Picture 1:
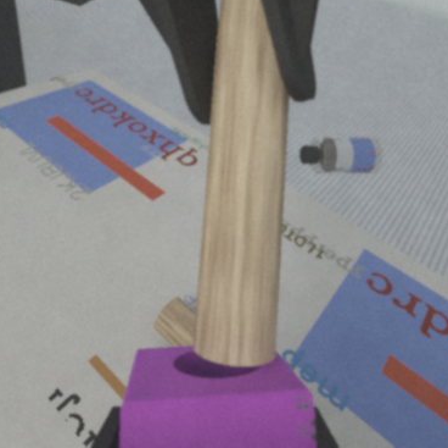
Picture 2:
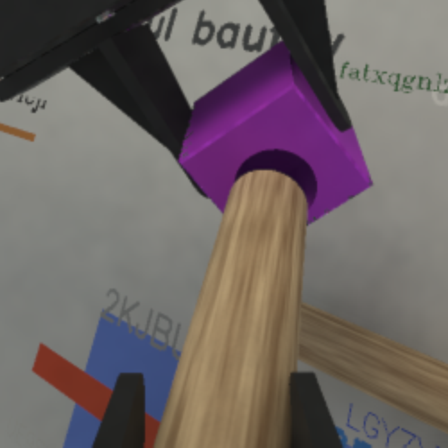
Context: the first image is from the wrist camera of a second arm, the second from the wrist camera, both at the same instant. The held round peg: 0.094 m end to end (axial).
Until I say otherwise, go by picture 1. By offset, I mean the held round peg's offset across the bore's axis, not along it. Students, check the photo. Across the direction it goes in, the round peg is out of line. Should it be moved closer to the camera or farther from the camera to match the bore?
Closer
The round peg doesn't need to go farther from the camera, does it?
No, it doesn't.
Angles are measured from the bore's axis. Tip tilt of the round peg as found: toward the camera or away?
As found, the tip is tilted 4° away from the camera.
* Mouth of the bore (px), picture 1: [218, 361]
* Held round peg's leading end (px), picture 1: [233, 348]
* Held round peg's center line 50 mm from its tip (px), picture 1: [247, 143]
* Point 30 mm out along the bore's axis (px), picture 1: [215, 229]
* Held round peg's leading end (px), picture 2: [267, 205]
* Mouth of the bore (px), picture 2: [275, 187]
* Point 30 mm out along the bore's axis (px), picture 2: [279, 267]
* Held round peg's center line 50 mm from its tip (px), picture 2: [237, 371]
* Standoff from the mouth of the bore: 1.9 mm
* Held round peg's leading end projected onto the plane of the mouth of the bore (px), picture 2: [267, 201]
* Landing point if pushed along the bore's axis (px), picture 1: [234, 357]
